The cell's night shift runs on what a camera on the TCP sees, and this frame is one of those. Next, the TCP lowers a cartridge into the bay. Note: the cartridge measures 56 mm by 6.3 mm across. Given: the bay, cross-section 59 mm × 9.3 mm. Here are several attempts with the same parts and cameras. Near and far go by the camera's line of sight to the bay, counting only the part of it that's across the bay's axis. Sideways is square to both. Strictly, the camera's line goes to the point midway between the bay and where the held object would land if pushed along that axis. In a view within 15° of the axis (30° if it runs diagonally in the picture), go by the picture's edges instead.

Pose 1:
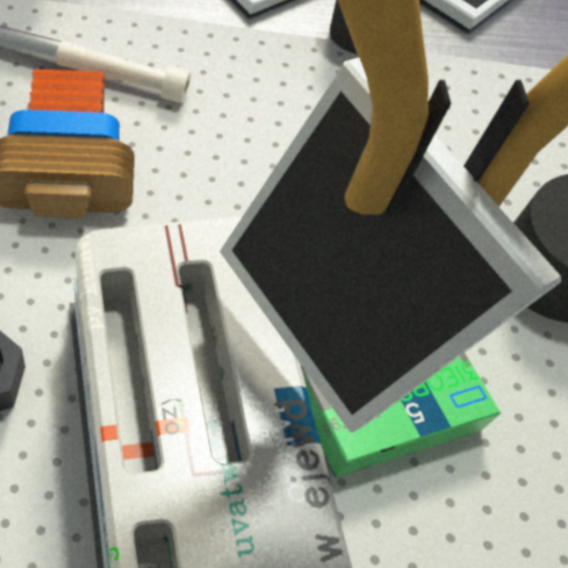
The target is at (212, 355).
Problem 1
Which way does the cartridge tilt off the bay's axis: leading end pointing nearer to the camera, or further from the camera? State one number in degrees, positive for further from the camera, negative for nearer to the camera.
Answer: -7.7

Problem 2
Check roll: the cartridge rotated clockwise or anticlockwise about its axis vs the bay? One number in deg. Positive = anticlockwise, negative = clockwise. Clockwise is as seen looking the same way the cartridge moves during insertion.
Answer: 25.1

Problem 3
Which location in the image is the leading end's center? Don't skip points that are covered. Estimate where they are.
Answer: (289, 335)

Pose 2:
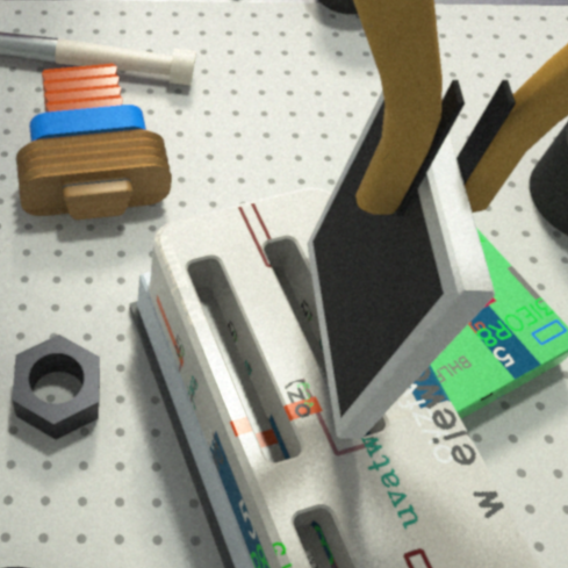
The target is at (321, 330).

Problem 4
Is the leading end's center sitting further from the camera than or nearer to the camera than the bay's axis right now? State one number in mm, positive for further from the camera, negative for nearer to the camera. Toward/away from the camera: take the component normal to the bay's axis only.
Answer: -3

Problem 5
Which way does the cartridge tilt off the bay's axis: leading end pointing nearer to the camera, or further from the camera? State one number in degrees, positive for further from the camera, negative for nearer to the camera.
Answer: -2.7

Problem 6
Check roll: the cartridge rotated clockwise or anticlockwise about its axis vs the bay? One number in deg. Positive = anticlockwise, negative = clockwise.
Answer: -16.8

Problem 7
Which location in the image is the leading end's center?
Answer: (332, 334)

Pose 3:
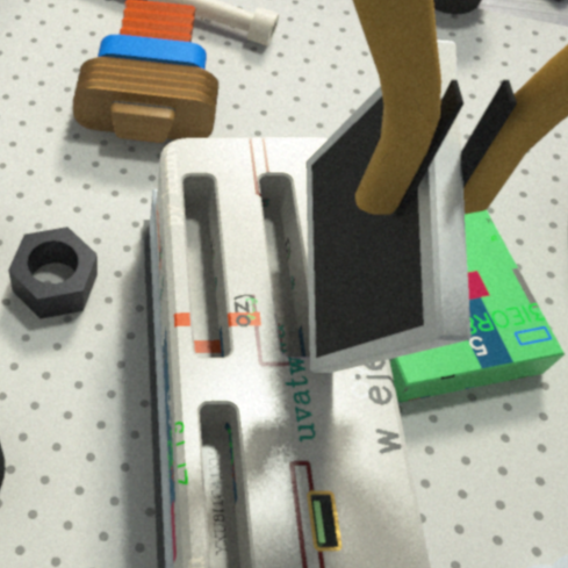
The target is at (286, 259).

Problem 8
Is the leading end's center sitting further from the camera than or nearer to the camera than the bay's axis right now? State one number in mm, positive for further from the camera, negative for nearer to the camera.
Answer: -5

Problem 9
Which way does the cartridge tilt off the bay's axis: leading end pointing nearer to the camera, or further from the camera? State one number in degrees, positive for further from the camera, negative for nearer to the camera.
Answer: 16.2

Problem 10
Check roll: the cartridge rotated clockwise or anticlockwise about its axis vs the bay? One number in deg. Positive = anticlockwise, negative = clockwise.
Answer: -0.5

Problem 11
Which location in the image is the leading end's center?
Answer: (318, 264)

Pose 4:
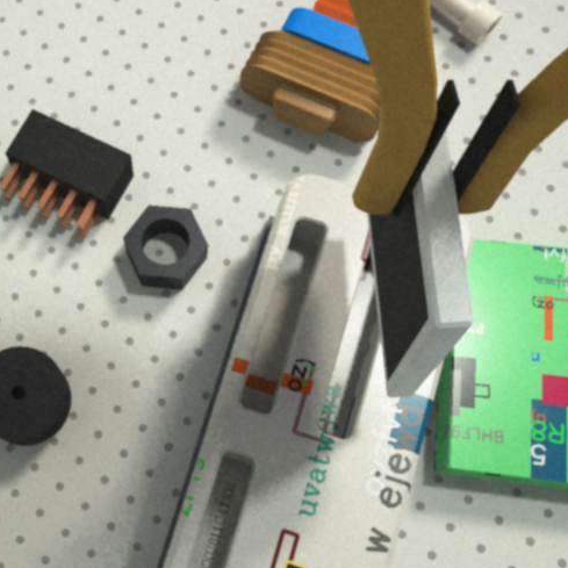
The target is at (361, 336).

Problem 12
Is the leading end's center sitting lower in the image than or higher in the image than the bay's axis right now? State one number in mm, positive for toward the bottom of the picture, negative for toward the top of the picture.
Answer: -6

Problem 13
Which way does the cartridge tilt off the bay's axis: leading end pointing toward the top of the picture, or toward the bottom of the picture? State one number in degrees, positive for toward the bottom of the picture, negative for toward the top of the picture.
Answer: 1.6

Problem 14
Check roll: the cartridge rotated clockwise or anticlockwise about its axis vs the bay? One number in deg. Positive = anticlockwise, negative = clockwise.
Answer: 19.9

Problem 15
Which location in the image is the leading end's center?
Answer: (387, 289)

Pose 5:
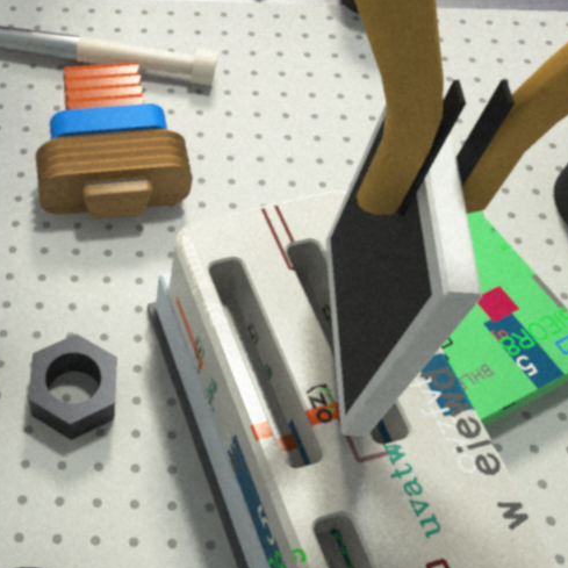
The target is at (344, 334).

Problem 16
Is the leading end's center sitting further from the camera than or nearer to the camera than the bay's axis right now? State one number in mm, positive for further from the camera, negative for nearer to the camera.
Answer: -1

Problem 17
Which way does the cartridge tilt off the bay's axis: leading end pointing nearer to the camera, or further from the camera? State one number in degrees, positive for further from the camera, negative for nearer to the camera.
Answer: -0.2

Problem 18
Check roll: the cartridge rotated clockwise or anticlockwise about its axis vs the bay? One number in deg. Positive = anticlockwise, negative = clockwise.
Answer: -19.3

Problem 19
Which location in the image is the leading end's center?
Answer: (344, 332)

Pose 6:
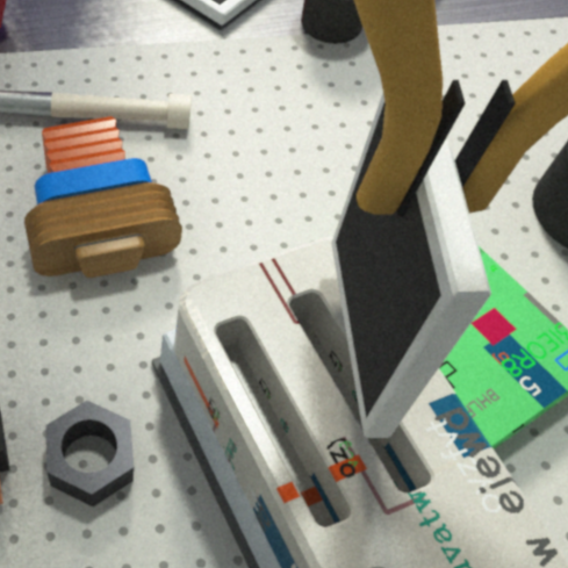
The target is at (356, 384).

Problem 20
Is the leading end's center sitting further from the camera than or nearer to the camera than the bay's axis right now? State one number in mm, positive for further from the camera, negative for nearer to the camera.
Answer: 7

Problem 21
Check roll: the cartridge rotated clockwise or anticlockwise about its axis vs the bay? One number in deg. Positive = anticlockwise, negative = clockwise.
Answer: -21.5

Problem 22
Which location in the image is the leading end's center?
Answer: (358, 333)

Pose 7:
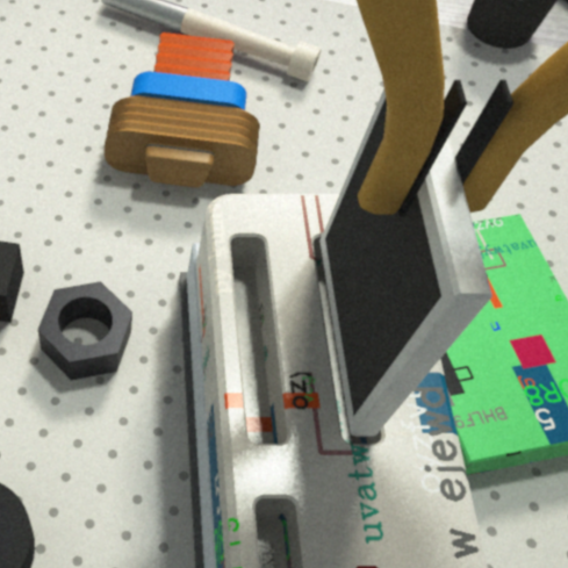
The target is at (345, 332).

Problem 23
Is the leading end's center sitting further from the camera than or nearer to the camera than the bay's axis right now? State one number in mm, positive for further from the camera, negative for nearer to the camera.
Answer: 0

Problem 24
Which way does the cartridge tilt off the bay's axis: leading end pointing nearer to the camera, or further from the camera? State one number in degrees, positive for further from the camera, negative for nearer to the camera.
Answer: 0.0

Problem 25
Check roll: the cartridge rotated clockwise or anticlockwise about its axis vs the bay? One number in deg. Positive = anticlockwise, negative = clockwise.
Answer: 0.0

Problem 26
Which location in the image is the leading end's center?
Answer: (345, 331)

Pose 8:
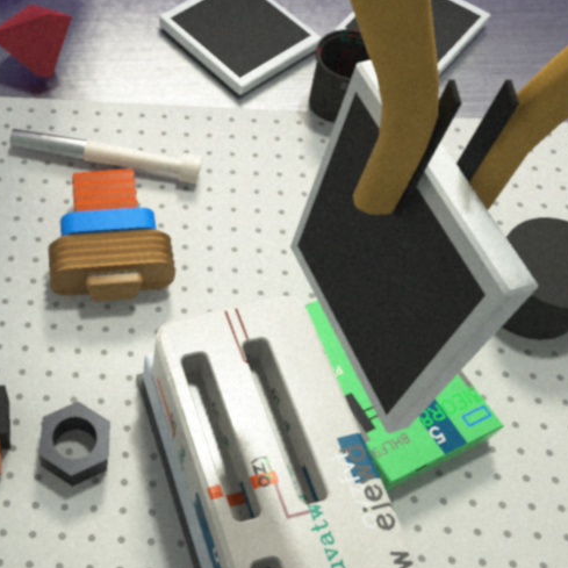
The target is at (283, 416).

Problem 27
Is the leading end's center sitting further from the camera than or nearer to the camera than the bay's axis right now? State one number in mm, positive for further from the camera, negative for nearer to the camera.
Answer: -4

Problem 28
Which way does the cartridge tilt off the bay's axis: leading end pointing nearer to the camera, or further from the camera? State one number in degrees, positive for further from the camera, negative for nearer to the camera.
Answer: 0.0

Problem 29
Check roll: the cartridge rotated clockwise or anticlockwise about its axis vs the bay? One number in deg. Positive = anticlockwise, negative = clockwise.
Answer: 3.4

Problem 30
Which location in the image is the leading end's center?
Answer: (345, 331)
